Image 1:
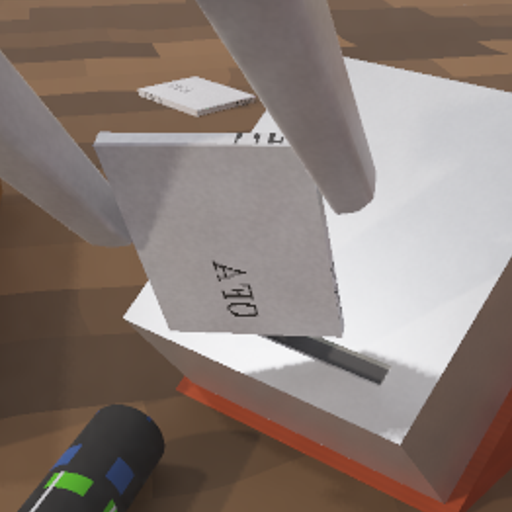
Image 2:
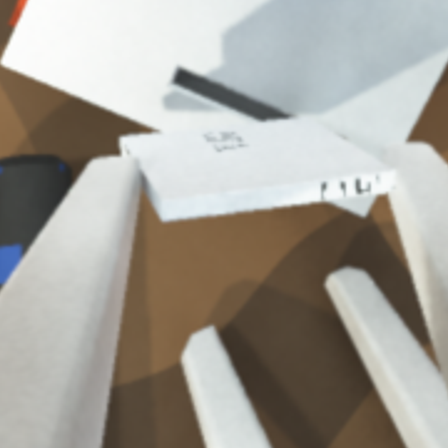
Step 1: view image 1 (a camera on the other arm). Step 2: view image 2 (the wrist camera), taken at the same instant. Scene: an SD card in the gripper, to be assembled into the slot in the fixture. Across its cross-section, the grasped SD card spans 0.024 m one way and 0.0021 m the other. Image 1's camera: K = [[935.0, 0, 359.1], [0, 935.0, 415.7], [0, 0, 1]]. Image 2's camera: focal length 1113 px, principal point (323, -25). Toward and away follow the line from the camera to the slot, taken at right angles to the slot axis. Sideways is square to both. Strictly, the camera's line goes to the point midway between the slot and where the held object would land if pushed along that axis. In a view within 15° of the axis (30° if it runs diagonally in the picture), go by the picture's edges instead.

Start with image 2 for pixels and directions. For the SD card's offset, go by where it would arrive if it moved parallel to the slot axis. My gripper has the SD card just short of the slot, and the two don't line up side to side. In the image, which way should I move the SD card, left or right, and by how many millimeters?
Right, 5.6 mm
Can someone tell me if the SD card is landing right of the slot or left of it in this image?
It's landing left of it.
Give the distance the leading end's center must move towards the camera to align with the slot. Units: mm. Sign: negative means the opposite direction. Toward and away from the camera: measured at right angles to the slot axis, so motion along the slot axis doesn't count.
0.3
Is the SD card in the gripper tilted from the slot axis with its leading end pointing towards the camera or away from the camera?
Away
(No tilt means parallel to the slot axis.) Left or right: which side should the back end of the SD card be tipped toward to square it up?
Left
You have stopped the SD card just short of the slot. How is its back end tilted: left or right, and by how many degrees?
Right, 13°
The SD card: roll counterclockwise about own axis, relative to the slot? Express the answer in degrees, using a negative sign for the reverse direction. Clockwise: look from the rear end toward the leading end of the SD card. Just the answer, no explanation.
27
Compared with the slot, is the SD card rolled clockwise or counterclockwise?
Counterclockwise
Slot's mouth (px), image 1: (312, 346)
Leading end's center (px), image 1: (256, 329)
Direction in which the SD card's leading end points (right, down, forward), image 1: [0.10, 0.57, 0.82]
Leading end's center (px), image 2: (216, 134)
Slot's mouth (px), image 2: (259, 113)
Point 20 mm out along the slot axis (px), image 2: (264, 174)
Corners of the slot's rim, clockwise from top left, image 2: (179, 68), (345, 140), (337, 156), (171, 84)
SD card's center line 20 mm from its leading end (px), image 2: (254, 169)
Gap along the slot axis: 6.3 mm
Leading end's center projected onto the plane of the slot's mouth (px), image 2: (216, 116)
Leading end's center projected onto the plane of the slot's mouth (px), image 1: (275, 351)
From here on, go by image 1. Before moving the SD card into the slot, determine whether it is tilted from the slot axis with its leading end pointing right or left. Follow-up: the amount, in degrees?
16° left
